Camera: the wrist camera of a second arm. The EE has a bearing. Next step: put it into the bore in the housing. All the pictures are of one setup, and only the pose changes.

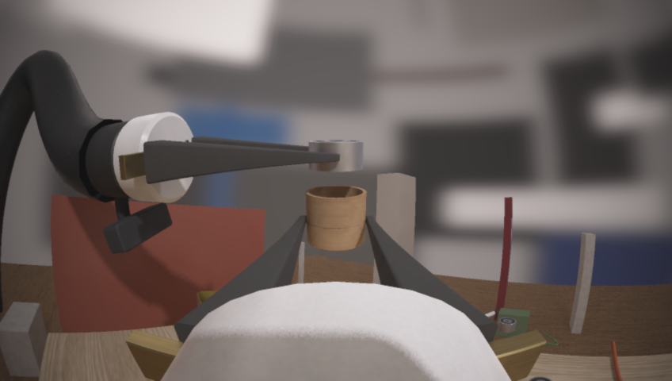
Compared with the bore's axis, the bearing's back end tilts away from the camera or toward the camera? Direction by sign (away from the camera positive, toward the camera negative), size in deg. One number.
0

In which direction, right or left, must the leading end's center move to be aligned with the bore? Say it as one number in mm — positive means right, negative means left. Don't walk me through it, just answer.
0

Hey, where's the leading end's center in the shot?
(335, 167)

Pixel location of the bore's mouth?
(336, 191)

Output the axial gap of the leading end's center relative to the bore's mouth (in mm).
14 mm

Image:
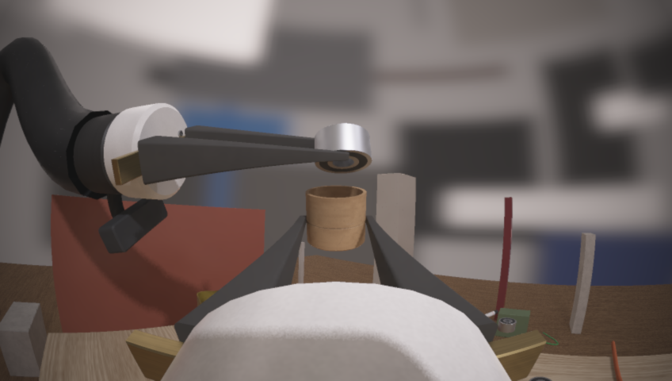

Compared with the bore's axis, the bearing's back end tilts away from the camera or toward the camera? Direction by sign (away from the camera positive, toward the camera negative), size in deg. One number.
31

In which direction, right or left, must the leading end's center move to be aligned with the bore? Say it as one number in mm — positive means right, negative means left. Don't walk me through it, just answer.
-4

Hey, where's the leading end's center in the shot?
(343, 162)

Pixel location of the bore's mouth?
(336, 191)

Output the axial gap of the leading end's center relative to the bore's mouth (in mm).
19 mm

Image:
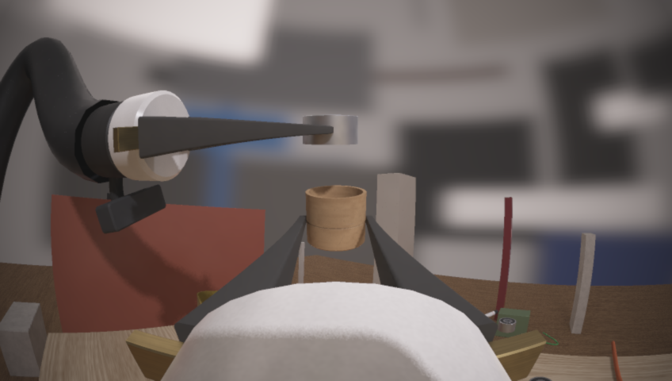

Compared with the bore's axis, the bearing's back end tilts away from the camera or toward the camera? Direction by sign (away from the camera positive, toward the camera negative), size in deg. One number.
0

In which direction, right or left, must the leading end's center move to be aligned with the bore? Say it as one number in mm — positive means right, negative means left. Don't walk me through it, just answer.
3

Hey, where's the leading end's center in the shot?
(330, 143)

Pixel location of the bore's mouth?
(336, 191)

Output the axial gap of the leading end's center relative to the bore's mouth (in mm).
29 mm

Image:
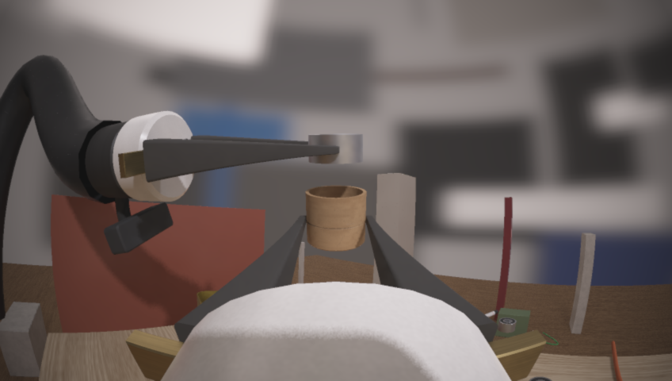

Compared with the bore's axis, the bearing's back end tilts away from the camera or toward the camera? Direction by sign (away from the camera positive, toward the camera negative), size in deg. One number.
1

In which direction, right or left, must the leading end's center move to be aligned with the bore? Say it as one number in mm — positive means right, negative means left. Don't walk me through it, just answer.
0

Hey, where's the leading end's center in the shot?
(335, 161)

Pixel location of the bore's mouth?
(336, 191)

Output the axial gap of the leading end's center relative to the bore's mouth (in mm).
18 mm
